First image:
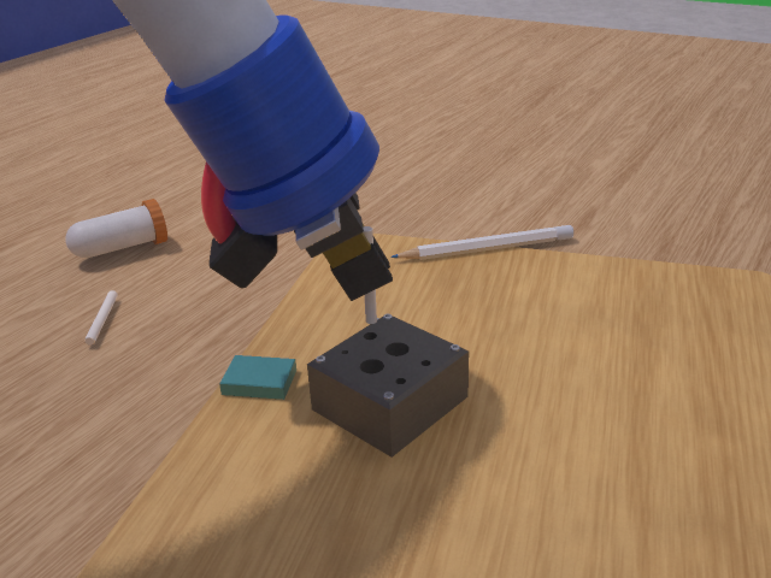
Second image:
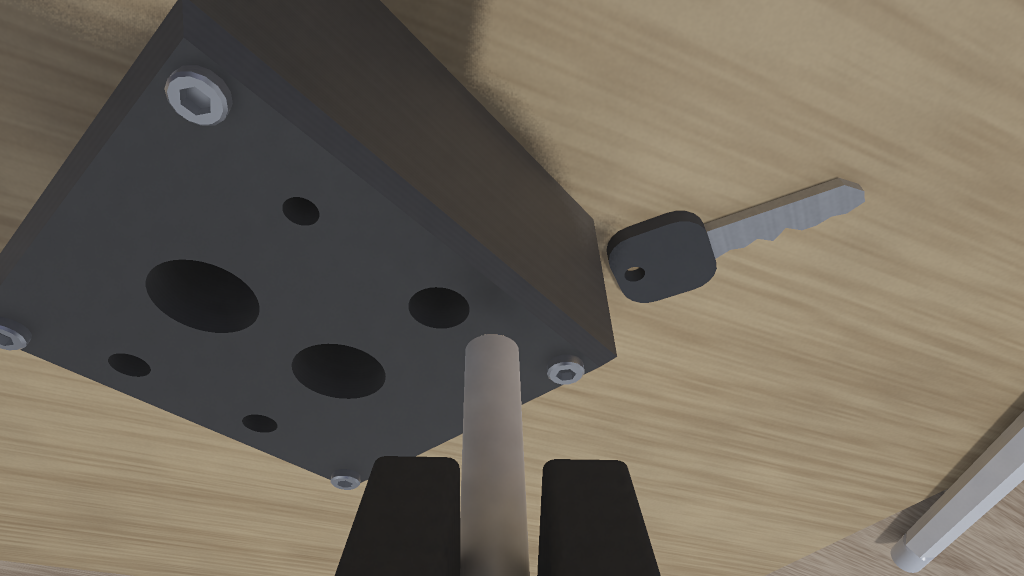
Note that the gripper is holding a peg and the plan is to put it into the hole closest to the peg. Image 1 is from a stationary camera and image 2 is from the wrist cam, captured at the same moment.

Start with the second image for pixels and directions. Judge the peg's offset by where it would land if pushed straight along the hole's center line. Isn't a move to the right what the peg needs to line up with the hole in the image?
No
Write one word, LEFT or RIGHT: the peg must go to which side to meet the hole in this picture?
LEFT
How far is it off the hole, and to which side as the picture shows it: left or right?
6.9 mm to the right
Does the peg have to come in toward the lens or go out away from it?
in
